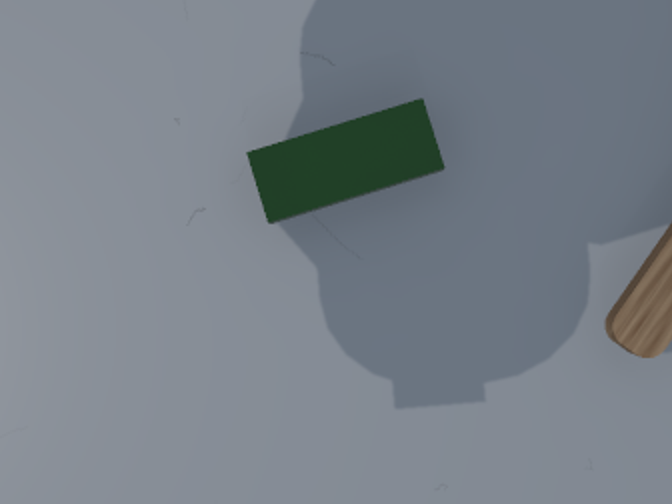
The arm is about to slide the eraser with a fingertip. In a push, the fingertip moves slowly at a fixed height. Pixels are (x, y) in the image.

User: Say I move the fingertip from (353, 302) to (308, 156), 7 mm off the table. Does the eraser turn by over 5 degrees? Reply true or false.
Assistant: true
